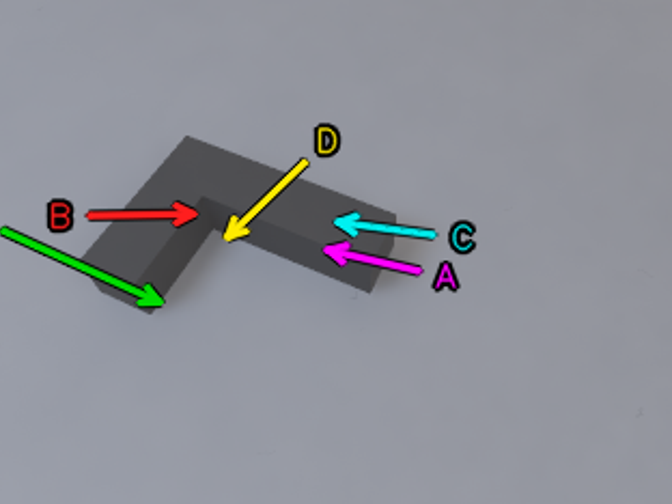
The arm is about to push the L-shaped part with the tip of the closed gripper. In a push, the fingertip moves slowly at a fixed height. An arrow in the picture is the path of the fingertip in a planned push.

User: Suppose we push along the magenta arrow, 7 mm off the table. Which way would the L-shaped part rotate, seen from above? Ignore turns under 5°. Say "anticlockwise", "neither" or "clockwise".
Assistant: neither
